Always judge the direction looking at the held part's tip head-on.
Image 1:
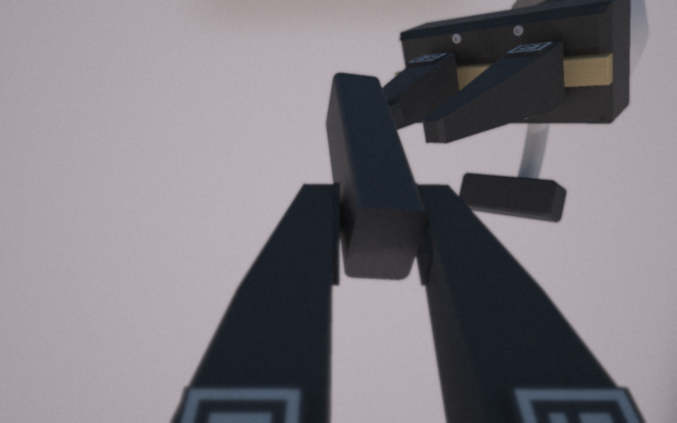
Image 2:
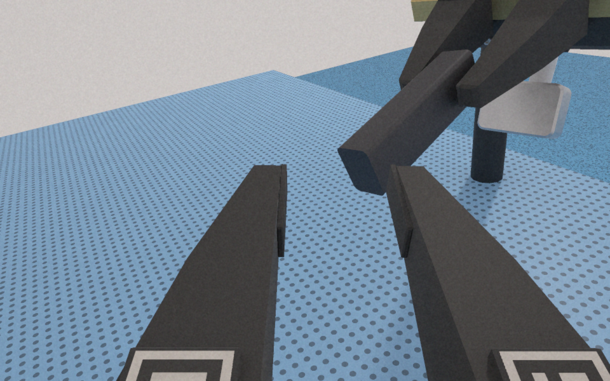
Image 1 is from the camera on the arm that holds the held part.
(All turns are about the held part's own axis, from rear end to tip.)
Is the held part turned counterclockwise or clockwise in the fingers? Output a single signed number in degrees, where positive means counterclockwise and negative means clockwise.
9
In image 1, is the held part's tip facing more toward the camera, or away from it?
Away
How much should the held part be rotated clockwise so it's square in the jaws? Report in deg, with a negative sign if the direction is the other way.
9
